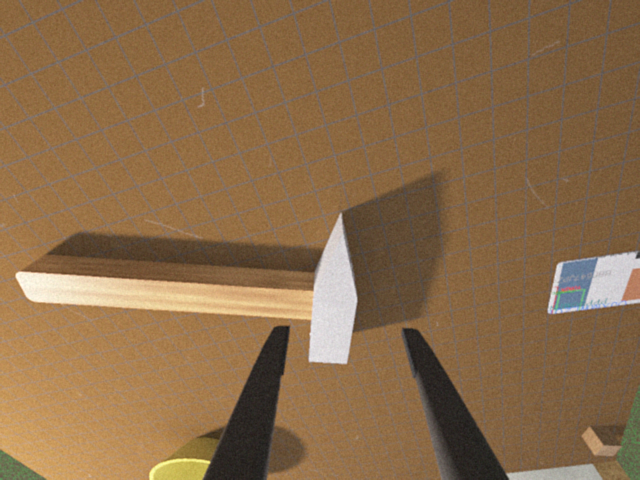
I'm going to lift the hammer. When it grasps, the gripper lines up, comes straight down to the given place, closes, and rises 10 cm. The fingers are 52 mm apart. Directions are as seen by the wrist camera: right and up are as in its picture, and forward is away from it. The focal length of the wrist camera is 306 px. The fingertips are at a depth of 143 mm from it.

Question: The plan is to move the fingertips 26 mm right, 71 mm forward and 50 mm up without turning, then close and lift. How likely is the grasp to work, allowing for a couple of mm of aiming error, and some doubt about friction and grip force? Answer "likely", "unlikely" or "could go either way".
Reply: unlikely

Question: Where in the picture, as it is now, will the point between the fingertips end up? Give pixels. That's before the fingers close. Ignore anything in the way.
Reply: (374, 227)

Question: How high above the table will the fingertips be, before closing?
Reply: 11 mm
